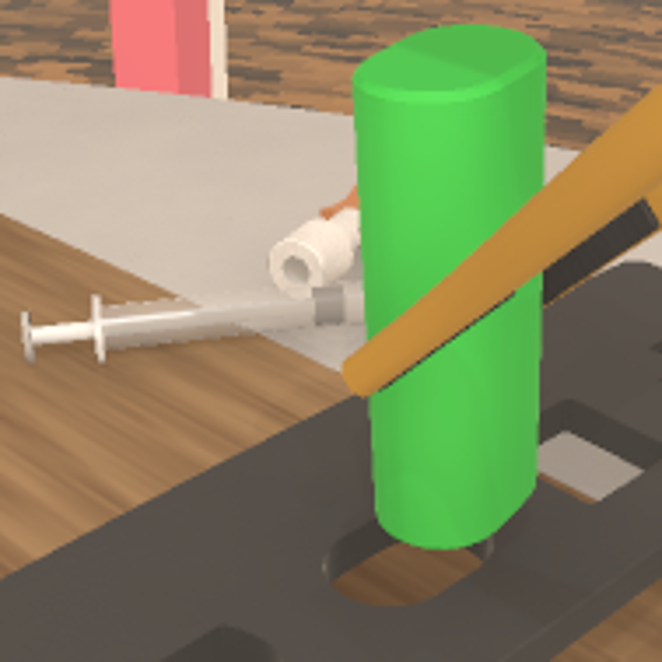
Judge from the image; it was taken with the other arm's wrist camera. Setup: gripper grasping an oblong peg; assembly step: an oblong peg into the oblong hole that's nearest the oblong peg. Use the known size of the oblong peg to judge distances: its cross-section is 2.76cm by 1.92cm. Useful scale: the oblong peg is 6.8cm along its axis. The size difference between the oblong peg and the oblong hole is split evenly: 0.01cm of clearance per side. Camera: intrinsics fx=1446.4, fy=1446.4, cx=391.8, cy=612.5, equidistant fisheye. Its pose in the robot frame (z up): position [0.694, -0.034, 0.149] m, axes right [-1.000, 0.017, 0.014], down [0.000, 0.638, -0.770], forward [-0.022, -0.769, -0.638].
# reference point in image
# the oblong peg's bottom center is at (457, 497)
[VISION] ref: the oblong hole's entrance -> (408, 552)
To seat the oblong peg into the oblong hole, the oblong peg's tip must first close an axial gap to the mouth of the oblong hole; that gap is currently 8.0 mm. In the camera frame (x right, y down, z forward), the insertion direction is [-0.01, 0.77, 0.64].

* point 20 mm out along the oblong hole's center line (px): (411, 439)
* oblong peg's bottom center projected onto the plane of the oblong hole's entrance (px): (455, 541)
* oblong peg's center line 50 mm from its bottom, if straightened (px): (472, 182)

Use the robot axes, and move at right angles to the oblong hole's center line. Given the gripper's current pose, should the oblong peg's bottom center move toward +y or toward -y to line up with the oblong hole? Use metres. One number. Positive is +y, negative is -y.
+0.0029

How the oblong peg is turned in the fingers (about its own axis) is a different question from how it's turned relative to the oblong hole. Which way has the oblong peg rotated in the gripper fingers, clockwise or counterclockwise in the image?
Counterclockwise

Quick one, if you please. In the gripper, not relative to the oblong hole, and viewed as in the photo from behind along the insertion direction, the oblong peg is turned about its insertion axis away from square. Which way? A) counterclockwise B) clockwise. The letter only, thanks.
A

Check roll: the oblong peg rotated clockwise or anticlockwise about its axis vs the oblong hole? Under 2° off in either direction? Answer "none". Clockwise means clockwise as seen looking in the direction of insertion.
anticlockwise

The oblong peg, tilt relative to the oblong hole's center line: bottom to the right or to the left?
right

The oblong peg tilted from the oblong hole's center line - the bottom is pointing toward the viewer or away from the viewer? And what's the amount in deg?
away, 2.5°

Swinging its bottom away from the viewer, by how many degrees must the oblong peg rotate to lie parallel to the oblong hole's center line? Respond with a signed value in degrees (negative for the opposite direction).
-2.5

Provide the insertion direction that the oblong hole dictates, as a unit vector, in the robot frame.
[0.00, 0.00, -1.00]

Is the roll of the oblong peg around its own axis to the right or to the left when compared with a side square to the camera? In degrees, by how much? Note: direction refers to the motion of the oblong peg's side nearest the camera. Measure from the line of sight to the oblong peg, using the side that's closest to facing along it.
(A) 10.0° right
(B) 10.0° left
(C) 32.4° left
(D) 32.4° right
C

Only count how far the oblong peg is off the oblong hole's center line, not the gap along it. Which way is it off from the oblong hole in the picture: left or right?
Right

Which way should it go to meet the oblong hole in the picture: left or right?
Left

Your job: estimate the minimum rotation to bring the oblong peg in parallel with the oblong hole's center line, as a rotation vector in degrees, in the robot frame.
[2, -3, 0]

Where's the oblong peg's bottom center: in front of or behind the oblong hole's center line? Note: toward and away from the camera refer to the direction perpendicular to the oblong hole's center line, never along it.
behind

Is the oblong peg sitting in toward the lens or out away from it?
out
